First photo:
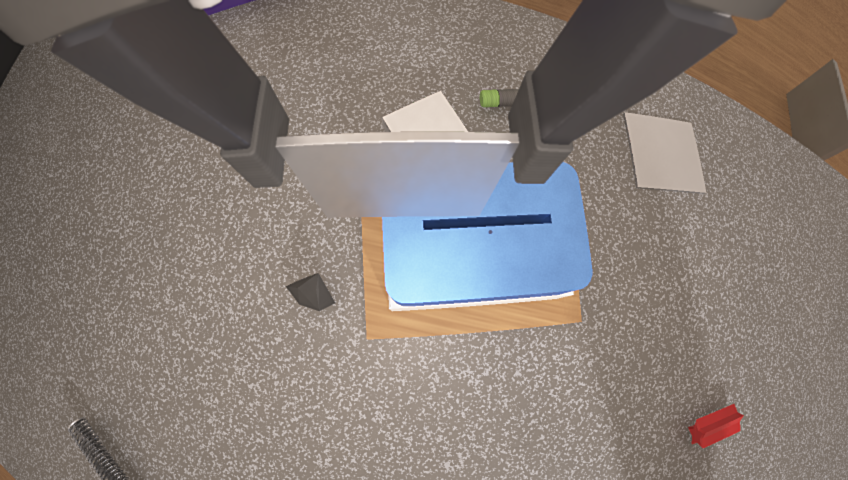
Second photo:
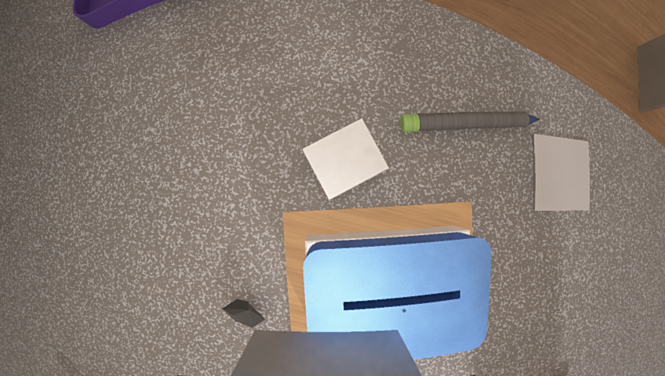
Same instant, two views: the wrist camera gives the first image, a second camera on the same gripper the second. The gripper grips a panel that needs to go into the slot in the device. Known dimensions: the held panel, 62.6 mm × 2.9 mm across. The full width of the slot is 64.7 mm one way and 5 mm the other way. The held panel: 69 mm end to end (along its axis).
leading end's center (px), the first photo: (403, 213)
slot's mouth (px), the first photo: (489, 221)
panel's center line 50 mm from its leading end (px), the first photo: (398, 165)
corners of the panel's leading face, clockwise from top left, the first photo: (327, 211), (478, 209), (479, 216), (327, 217)
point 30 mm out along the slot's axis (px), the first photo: (501, 202)
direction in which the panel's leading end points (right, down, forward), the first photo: [0.00, 0.20, 0.98]
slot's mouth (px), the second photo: (404, 301)
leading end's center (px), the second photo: (326, 334)
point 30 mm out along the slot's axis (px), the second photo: (419, 322)
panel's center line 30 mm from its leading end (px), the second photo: (326, 369)
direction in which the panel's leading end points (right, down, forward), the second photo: [0.00, 0.00, 1.00]
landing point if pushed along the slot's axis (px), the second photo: (326, 311)
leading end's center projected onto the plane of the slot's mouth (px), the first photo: (404, 230)
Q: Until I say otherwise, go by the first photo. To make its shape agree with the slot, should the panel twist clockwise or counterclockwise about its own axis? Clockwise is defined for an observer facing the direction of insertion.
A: counterclockwise
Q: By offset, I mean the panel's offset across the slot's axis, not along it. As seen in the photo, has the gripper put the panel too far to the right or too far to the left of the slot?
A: It has put it too far to the left.
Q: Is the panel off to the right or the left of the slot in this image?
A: The left
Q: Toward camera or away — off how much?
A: 17.2 mm toward the camera.
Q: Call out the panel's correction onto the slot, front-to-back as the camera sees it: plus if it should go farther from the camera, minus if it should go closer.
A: +17.2 mm
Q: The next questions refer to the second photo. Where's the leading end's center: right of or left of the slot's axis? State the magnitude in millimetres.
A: left, 40.3 mm
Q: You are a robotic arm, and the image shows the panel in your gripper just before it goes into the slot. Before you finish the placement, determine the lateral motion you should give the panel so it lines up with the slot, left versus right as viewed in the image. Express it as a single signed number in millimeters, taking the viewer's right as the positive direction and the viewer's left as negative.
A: +40.3 mm
